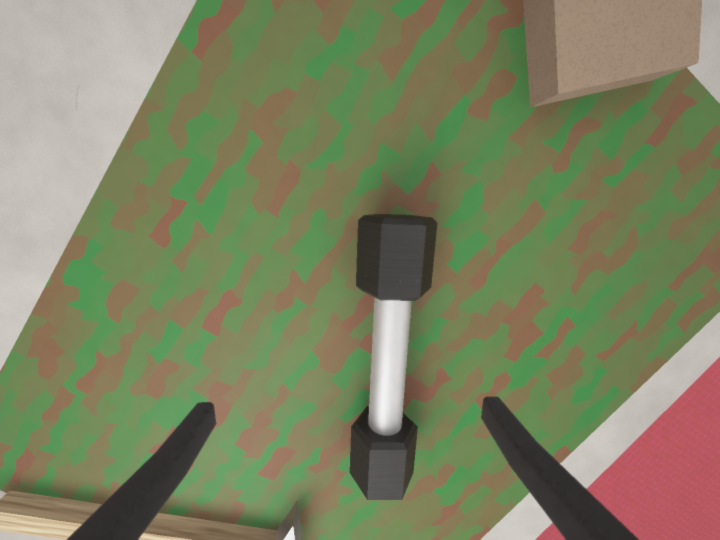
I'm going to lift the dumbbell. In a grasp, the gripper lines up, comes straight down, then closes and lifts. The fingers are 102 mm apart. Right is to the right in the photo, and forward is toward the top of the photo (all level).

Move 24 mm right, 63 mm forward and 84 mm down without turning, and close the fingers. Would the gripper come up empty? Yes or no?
Yes

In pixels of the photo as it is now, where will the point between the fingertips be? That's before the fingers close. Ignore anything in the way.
[388, 223]

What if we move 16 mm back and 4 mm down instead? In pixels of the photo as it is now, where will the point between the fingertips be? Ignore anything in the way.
[350, 438]

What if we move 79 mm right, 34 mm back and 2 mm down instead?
[537, 472]

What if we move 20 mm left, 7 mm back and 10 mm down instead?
[303, 409]

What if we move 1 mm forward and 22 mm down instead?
[350, 377]

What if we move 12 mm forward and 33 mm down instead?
[350, 342]

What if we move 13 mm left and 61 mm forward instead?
[310, 255]
